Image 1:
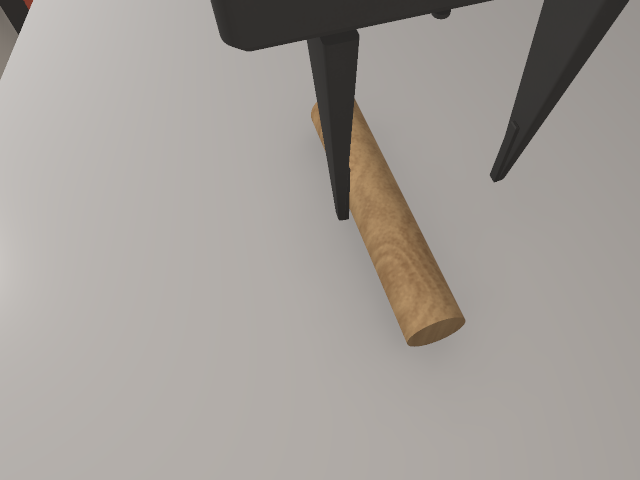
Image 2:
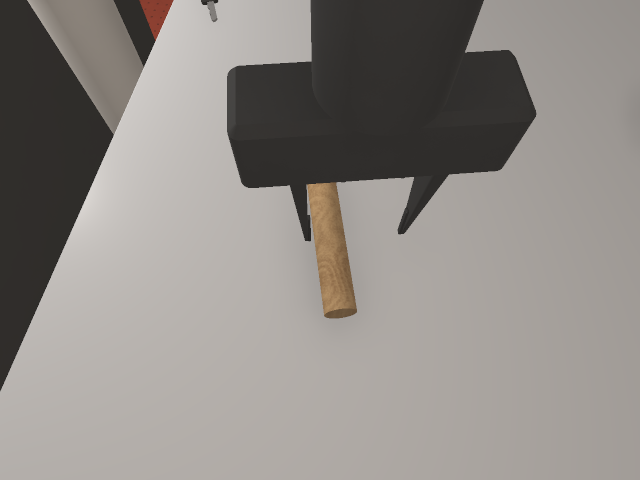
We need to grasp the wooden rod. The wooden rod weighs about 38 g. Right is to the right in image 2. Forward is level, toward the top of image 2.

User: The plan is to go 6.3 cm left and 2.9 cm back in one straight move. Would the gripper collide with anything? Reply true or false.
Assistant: true
